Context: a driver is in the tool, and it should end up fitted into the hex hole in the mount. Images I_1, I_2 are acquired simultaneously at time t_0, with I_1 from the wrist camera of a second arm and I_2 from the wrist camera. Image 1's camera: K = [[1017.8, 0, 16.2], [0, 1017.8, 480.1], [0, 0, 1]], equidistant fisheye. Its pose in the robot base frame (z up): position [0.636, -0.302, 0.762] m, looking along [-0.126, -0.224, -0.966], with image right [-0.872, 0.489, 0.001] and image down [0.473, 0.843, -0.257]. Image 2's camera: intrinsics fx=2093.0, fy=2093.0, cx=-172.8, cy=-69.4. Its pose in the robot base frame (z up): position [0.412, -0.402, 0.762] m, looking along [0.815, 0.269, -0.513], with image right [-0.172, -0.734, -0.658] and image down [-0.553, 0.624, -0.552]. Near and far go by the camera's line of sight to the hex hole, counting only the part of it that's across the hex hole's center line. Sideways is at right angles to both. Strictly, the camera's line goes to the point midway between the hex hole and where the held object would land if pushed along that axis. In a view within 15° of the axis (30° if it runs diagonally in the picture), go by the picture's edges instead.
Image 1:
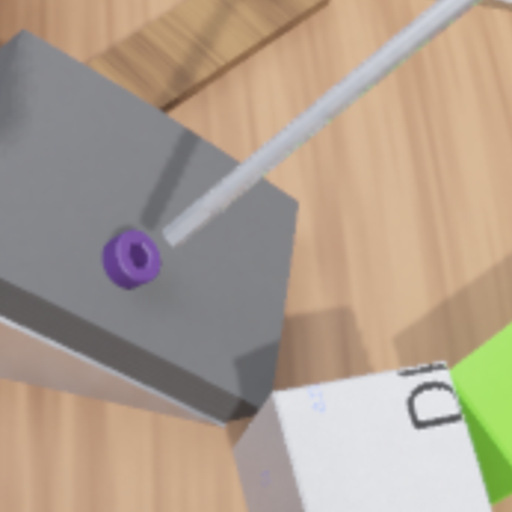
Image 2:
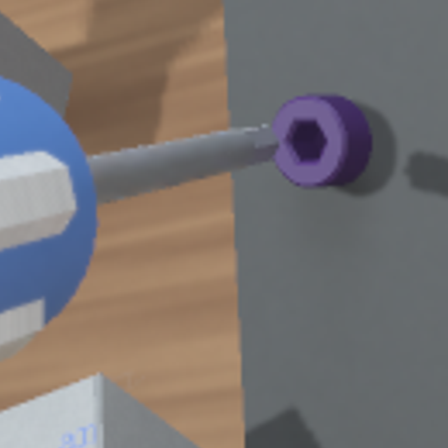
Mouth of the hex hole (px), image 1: (140, 255)
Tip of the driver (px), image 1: (170, 239)
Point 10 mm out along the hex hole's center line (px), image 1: (175, 239)
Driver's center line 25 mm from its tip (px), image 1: (273, 152)
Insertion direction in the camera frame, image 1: [-0.51, 0.10, 0.85]
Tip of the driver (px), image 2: (262, 143)
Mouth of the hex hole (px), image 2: (305, 141)
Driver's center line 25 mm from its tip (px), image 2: (191, 159)
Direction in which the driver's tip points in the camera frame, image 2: [0.45, 0.03, 0.89]
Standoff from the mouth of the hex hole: 8.4 mm
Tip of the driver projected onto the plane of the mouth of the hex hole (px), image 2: (310, 140)
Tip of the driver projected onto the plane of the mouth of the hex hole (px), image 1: (140, 252)
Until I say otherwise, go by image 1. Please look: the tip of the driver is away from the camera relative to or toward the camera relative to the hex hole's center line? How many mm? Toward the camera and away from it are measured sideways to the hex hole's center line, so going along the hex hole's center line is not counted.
0.4 mm away
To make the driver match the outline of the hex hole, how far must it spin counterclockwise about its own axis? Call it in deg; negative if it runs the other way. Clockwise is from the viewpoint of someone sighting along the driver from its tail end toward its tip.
-2
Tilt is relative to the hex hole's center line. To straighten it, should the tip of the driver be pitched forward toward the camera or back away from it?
The tip should be pitched back away from the camera.
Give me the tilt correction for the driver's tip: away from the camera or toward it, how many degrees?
Away from the camera, 17°
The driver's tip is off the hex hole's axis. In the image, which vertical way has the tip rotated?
Down
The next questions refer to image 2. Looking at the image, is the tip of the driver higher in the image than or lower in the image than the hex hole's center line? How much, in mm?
0.1 mm higher
